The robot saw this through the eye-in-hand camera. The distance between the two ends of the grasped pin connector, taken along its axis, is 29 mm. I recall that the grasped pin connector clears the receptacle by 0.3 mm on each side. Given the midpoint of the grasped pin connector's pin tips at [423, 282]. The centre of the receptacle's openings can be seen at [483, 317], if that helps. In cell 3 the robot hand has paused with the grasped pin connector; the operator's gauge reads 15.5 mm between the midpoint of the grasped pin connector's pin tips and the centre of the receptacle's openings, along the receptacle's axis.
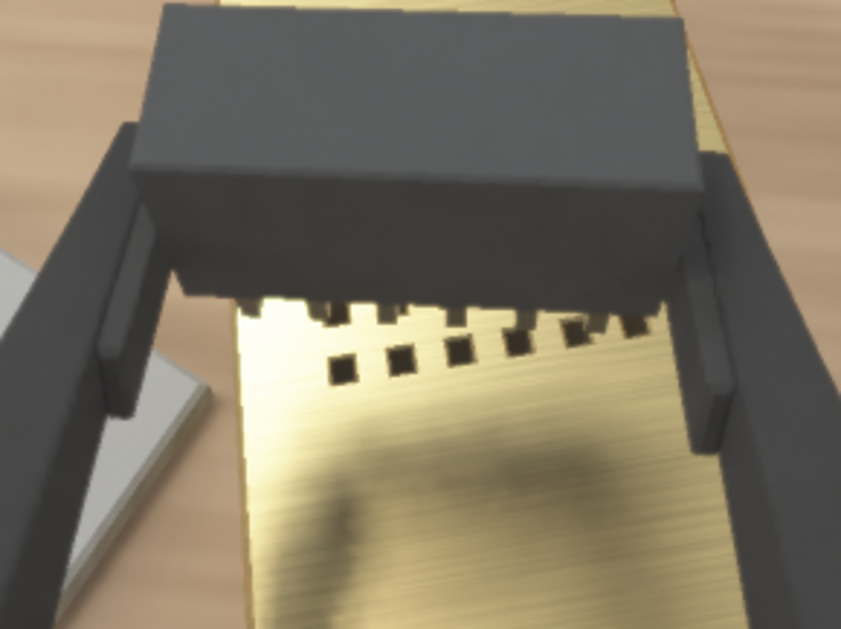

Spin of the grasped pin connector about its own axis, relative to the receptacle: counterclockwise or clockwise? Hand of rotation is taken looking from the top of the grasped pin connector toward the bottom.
Clockwise
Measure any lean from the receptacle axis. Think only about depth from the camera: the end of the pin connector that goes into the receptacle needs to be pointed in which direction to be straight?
Toward the camera
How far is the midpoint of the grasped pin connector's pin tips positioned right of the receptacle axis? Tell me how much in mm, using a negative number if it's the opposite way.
-5
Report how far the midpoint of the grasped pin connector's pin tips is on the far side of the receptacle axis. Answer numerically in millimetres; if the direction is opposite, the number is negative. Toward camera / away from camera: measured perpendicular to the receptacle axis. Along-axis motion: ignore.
-4
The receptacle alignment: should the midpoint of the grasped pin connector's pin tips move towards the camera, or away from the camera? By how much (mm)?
4 mm away
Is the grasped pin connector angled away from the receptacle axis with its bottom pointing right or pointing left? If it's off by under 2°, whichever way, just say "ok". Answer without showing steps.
ok
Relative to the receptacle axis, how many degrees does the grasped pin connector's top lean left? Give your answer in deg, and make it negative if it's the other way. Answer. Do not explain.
-1.4
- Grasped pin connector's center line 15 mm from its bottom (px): [419, 194]
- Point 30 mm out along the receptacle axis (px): [481, 134]
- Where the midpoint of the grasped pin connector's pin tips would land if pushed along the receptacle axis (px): [430, 362]
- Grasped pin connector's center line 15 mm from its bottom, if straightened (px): [413, 183]
